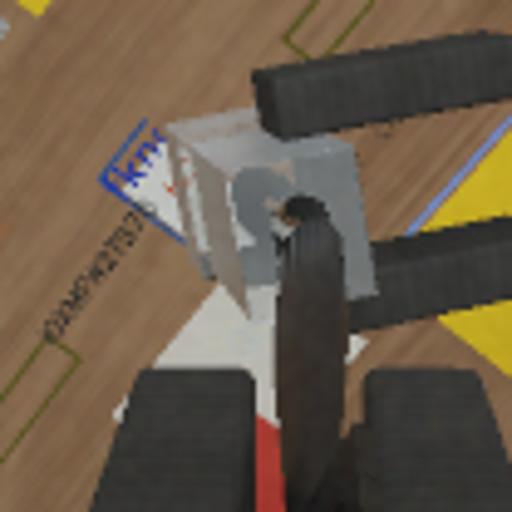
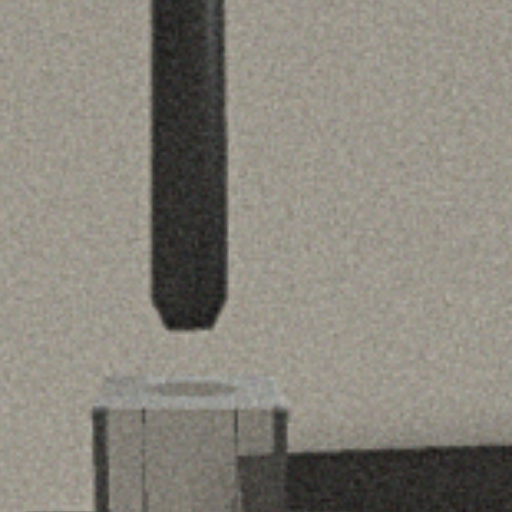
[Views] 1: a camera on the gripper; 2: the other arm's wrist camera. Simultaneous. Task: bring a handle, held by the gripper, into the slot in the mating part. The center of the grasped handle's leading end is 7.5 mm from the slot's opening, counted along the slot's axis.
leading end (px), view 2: (189, 329)
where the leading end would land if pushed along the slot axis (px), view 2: (189, 387)
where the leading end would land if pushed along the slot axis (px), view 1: (299, 236)
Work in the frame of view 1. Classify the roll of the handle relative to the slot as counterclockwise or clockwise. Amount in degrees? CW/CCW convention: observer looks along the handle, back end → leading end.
36.2° clockwise
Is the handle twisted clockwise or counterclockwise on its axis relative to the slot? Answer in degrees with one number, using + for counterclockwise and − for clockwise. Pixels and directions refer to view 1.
-36.2
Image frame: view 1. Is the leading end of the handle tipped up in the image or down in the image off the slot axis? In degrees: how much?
2.5° up
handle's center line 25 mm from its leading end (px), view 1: (310, 293)
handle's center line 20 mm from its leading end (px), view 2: (188, 176)
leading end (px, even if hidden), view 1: (310, 246)
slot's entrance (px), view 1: (303, 235)
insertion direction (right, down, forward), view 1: [-0.23, -0.35, 0.91]
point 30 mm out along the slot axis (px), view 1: (355, 277)
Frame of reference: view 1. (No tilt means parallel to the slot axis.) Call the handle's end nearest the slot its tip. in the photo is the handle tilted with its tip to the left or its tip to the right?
right
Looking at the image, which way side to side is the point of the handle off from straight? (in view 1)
Right
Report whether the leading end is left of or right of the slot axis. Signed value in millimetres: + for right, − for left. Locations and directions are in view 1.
-0.6
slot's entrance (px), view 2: (189, 388)
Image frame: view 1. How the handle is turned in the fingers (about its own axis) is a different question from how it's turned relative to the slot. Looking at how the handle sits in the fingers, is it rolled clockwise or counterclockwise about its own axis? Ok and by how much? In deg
26.6° clockwise
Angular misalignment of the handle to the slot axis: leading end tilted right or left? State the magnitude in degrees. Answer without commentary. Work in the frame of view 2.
0.3° right
